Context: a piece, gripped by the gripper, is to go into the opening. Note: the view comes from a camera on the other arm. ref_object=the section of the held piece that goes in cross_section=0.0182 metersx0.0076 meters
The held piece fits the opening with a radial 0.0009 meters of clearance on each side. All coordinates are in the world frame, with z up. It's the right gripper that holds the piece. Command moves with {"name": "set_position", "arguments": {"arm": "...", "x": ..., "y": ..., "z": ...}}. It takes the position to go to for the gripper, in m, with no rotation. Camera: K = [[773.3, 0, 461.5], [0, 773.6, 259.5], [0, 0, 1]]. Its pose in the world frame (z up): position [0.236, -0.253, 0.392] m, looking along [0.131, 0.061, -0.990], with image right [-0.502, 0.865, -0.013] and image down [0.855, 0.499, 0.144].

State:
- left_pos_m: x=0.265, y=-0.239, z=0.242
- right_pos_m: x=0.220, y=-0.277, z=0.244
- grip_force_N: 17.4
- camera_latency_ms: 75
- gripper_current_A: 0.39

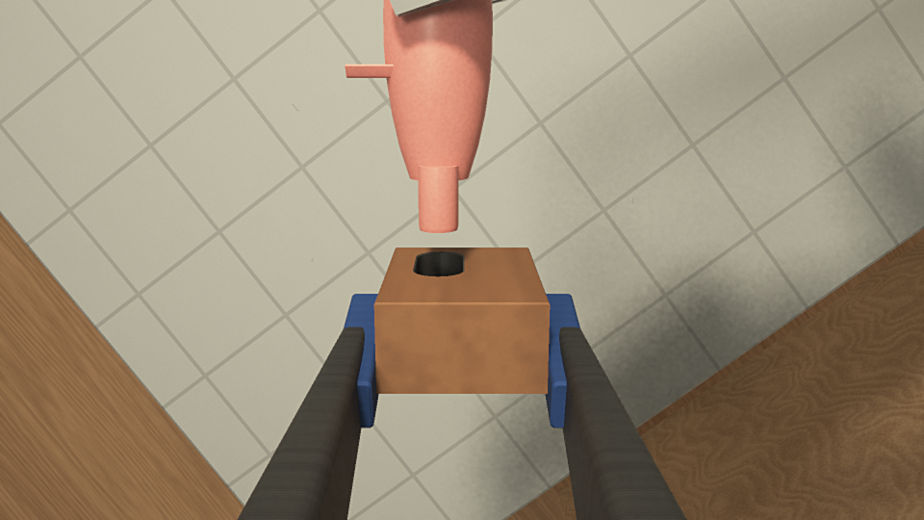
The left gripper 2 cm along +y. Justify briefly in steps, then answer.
Now at x=0.265, y=-0.239, z=0.242
Move by x=0.000, y=0.020, z=0.000
x: 0.265 + 0.000 = 0.265
y: -0.239 + 0.020 = -0.219
z: 0.242 + 0.000 = 0.242
Answer: {"name": "set_position", "arguments": {"arm": "left", "x": 0.265, "y": -0.219, "z": 0.242}}
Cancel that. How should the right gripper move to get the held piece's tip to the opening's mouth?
{"name": "set_position", "arguments": {"arm": "right", "x": 0.227, "y": -0.273, "z": 0.244}}
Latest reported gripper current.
0.39 A
